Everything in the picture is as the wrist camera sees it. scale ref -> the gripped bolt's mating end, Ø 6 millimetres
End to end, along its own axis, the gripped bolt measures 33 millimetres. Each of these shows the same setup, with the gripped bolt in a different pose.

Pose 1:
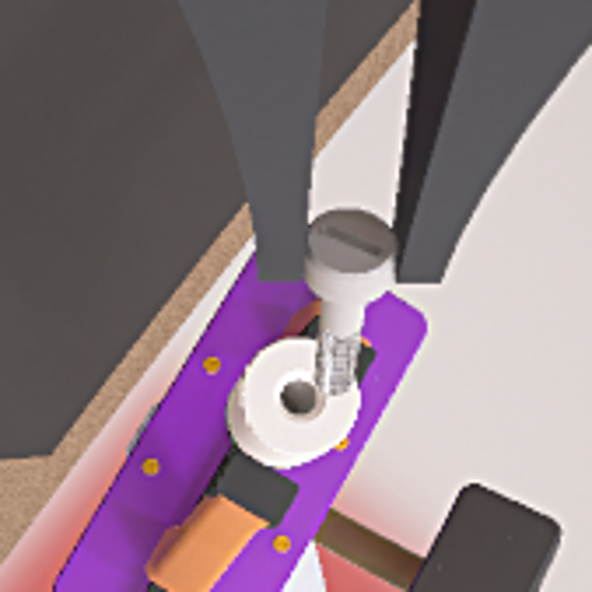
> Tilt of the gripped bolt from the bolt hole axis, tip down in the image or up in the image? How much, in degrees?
19° down

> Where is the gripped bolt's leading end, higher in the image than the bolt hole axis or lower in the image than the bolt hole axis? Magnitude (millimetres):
2.0 mm lower
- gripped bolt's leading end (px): (333, 380)
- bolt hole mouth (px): (300, 396)

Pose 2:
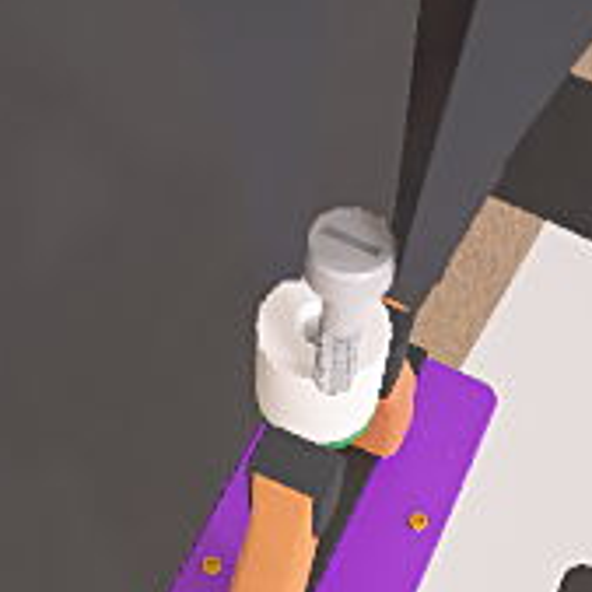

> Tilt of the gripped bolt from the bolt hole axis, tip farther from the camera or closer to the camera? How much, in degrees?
0°

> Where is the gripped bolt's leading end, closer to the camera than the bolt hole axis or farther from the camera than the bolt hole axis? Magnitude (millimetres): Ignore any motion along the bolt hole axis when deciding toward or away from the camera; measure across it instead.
11.5 mm closer
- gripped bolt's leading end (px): (333, 380)
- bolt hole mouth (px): (323, 324)

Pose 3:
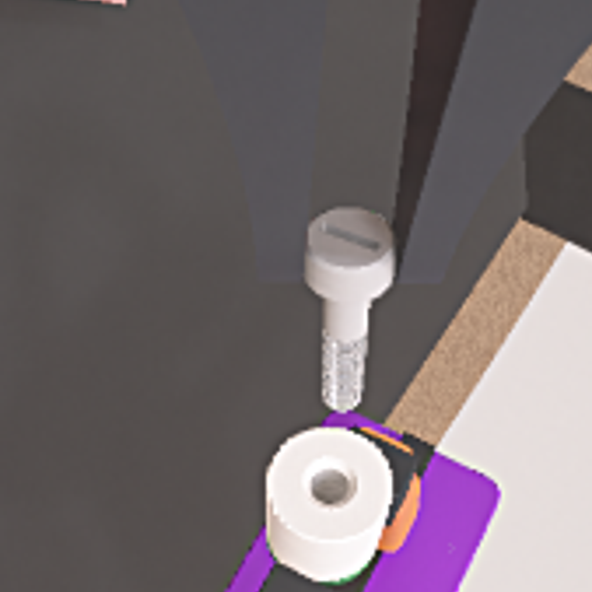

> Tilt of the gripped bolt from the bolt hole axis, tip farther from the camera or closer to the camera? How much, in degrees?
5° closer

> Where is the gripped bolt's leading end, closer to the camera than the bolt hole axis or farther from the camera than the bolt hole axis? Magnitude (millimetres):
3.8 mm farther
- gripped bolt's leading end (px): (341, 395)
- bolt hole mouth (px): (329, 482)

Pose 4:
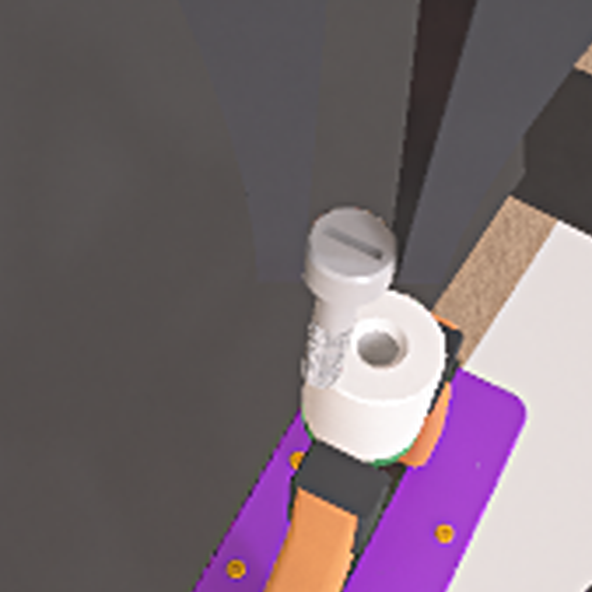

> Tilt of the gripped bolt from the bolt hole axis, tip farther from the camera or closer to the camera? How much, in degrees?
1° farther

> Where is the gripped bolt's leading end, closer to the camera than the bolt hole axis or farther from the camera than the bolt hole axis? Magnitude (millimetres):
8.0 mm closer
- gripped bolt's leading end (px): (321, 371)
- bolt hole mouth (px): (378, 343)

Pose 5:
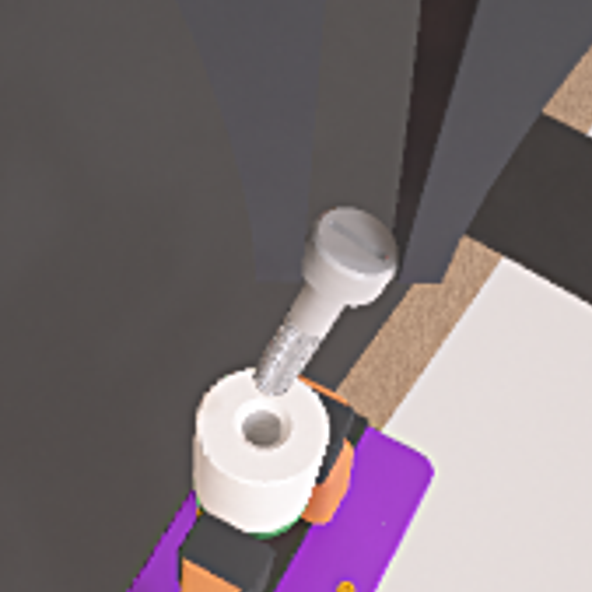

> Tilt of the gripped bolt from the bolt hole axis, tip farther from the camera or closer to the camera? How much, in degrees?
3° closer

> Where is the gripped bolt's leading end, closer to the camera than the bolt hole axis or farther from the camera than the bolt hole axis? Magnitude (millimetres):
0.0 mm
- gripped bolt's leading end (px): (271, 380)
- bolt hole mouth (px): (262, 424)

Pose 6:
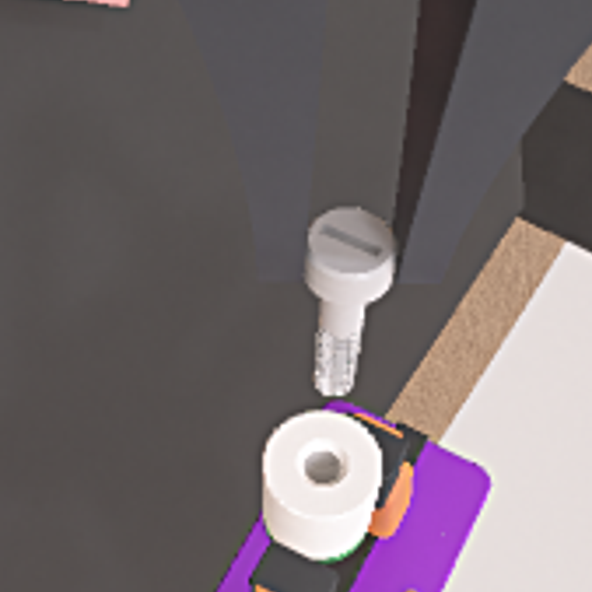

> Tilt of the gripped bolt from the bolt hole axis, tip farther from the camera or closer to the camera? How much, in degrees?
0°

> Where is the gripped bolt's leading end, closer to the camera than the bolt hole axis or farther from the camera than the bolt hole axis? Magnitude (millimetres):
0.0 mm
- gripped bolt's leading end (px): (333, 380)
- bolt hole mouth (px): (322, 463)
